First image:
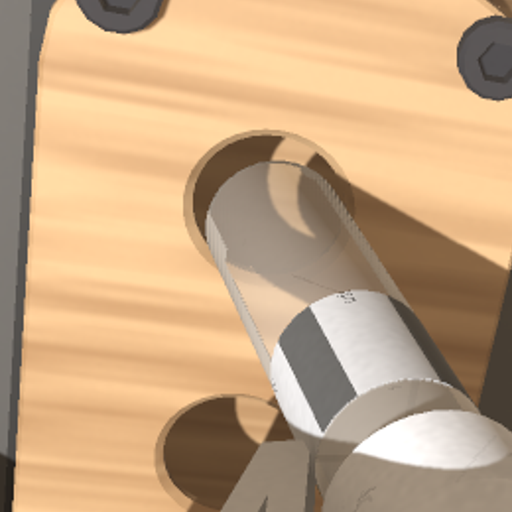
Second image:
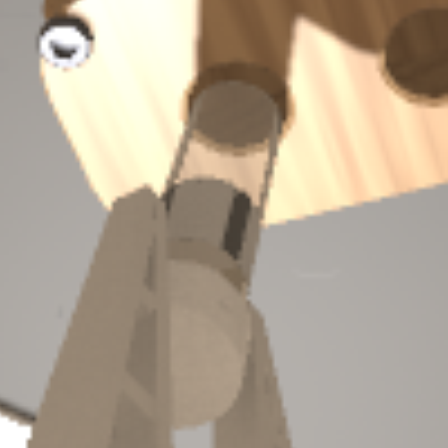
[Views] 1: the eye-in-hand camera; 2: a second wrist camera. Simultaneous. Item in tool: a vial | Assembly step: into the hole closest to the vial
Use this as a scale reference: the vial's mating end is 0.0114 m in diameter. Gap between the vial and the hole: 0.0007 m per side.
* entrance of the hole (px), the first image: (269, 210)
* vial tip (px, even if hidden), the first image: (272, 221)
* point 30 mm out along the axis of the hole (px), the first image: (279, 388)
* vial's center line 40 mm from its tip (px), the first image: (408, 467)
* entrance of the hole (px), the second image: (238, 109)
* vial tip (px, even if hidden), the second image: (236, 120)
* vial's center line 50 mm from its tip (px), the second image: (172, 352)
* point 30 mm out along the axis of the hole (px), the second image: (233, 268)
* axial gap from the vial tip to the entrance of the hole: 2.5 mm
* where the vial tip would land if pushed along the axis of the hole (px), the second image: (236, 108)
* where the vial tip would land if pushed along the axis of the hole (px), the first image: (272, 209)

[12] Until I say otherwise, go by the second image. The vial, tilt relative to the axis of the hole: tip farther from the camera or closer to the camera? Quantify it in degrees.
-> farther, 9.2°

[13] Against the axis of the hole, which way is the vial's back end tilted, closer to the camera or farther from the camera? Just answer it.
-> closer

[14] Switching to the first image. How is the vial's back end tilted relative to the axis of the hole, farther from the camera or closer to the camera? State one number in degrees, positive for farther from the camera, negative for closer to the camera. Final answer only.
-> -0.8
